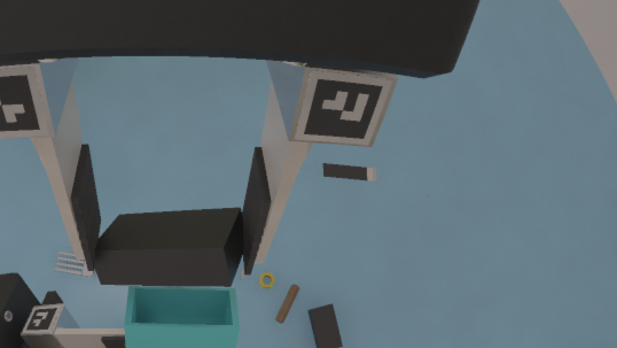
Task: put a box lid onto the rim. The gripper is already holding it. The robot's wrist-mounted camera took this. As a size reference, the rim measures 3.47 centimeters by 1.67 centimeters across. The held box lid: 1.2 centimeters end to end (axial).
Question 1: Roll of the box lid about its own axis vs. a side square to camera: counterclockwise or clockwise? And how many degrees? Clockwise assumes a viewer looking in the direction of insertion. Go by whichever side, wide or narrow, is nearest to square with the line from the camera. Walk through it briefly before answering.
Across its leading end, its midline runs from (116, 265) to (239, 264)
Square to the camera, that would run from (109, 282) to (239, 246)
So it's rolled about 27° clockwise
=> 27 degrees clockwise
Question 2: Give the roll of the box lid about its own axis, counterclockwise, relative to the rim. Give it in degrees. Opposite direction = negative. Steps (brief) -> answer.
Across its leading end, its midline runs from (116, 265) to (239, 264)
Matched to the rim, that would run from (110, 276) to (241, 252)
So it's rolled about 18° clockwise
=> -18
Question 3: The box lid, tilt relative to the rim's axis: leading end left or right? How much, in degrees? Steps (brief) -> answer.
Leading end at (174, 264)
10 mm back along its center line: (166, 235)
If it were straight, that would be at (175, 237)
The difference has a component of 9.1 px left
At about 3.59 px/mm, that's 9.1 / 3.59 = 2.5 mm
Its back end leans asin(2.5 / 10) = 14° that way, so its leading end points right
=> 14 degrees right
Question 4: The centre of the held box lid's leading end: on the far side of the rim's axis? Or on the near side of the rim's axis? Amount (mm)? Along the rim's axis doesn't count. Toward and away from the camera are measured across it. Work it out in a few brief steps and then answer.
Leading end at (174, 264), rim at (182, 306)
Gap along the axis ≈ 15.5 mm
Pushed straight on, it lands at (173, 301)
Its miss has a component of 4.3 px to the far side
Scale that way ≈ 2.33 px/mm
Offset = 4.3 / 2.33 = 1.8 mm
=> 1.8 mm to the far side
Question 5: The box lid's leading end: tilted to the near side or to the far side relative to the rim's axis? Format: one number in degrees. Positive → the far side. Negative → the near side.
-9
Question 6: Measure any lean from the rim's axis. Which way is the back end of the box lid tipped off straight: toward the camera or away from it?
The back end is tipped away from the camera.
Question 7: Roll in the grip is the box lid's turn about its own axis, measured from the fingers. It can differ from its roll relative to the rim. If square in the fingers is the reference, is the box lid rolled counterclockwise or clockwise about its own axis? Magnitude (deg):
19 degrees clockwise
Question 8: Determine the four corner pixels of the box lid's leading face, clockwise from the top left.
(129, 246), (247, 243), (231, 287), (101, 285)
